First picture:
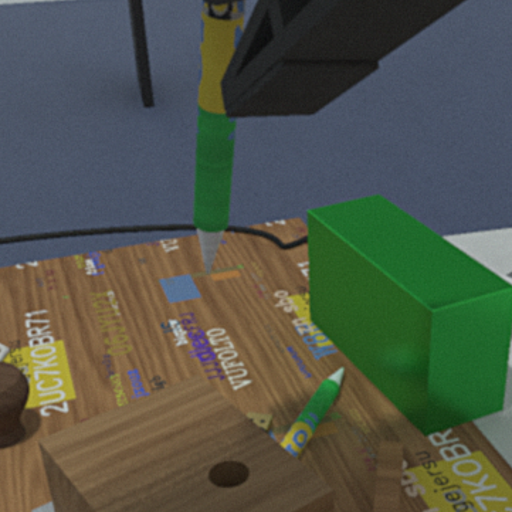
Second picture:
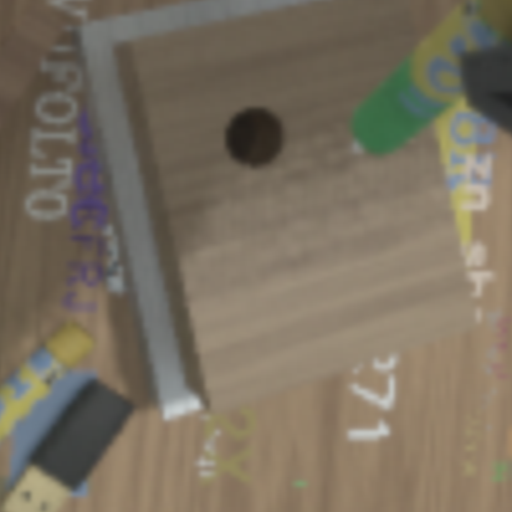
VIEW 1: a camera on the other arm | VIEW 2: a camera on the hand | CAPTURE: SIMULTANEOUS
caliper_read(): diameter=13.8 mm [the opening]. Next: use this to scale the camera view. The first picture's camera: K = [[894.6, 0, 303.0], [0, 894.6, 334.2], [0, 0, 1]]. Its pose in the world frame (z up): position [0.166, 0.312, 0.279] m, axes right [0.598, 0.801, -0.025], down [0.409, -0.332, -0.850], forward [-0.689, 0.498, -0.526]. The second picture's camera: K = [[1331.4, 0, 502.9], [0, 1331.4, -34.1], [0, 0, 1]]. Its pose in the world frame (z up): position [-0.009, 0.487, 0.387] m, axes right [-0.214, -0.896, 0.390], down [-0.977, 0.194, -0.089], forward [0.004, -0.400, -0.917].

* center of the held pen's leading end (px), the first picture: [207, 272]
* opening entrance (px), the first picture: [228, 474]
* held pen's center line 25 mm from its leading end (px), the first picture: [212, 200]
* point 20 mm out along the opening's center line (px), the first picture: [224, 425]
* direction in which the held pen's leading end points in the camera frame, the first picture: [-0.12, 0.72, 0.68]
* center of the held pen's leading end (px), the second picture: [354, 148]
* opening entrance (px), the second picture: [255, 137]
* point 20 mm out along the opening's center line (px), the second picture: [275, 140]
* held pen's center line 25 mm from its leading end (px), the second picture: [391, 116]
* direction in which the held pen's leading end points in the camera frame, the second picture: [-0.33, 0.33, 0.88]
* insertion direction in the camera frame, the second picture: [-0.39, 0.09, 0.92]
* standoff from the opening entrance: 75.1 mm
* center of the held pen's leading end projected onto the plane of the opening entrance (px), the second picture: [259, 136]
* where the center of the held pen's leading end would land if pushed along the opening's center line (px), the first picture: [226, 475]

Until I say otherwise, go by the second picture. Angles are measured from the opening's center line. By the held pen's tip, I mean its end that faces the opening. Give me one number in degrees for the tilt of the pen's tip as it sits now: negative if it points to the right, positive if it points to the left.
-3°

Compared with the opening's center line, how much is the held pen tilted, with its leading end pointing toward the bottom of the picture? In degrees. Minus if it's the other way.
+14

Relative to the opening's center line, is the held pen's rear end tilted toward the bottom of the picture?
no

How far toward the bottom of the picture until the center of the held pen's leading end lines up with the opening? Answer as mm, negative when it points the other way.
+0.1

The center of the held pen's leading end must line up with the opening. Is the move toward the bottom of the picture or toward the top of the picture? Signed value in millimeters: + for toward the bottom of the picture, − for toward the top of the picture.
+0.1
